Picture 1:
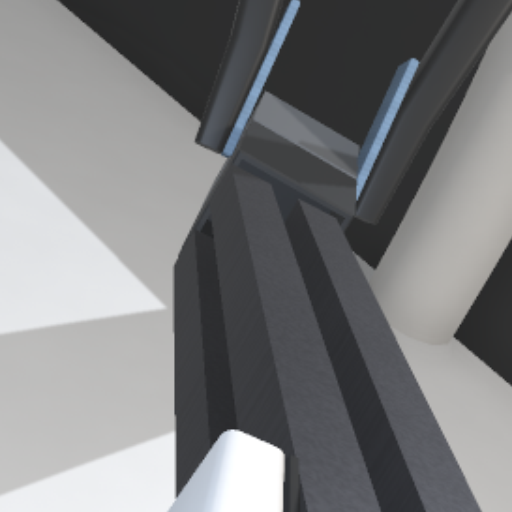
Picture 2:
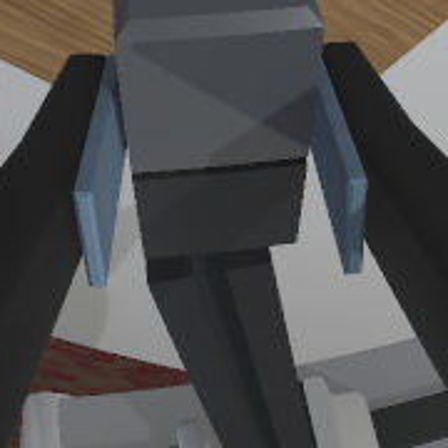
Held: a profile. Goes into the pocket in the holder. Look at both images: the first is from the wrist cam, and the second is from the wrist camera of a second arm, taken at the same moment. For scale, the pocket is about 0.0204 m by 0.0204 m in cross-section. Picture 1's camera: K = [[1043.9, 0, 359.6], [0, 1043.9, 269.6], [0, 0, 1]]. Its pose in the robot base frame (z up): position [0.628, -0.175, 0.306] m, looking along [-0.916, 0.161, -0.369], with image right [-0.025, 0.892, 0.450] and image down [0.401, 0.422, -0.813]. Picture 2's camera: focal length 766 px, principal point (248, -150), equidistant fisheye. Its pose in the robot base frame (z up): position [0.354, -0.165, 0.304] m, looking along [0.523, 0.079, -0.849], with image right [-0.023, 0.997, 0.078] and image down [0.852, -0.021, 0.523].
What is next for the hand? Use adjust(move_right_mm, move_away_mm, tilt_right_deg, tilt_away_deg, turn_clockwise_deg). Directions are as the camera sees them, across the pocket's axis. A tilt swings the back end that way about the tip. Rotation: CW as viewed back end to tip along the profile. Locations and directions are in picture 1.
adjust(1.4, 1.6, -10, 5, 0)
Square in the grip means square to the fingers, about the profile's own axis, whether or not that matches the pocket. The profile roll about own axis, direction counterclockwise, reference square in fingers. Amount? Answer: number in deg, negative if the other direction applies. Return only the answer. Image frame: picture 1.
0
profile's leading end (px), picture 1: (255, 242)
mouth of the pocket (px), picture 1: (265, 236)
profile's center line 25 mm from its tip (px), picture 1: (268, 297)
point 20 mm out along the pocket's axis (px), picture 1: (252, 280)
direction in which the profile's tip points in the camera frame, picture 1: [-0.17, -0.34, 0.92]
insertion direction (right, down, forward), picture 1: [0.01, -0.37, 0.93]
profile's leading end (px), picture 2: (202, 226)
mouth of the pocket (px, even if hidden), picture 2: (211, 193)
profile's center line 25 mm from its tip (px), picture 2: (226, 303)
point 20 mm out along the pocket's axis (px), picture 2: (212, 254)
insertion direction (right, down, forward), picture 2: [0.02, -0.87, -0.50]
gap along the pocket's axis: 8.1 mm
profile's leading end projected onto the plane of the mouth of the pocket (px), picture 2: (202, 200)
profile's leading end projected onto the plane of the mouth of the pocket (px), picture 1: (260, 226)
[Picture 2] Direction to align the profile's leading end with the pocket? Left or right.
right
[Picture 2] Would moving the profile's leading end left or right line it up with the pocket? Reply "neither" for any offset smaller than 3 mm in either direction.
neither
